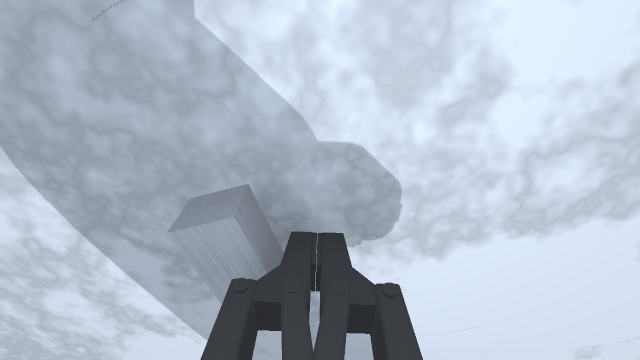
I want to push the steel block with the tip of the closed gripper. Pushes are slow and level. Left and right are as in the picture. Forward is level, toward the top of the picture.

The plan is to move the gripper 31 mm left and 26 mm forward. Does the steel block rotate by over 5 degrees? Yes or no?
Yes
